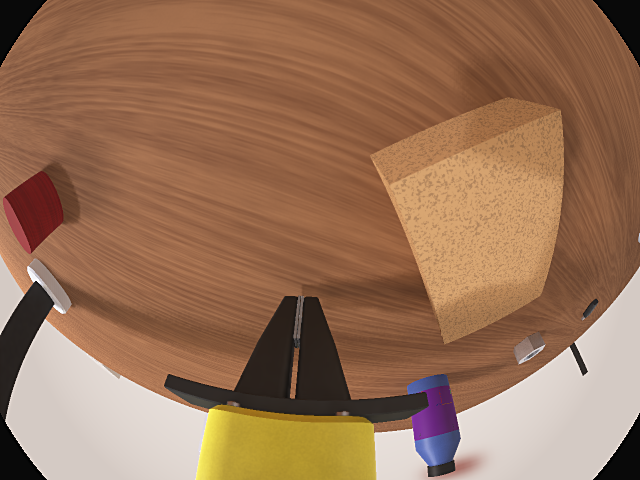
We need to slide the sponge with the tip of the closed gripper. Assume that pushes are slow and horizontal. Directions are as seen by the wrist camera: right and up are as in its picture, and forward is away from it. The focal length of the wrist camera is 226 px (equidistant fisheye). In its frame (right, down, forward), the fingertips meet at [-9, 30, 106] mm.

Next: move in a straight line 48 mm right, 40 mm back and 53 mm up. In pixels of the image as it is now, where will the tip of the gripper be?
[436, 170]

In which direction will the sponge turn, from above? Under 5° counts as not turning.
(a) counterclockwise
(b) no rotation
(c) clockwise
c
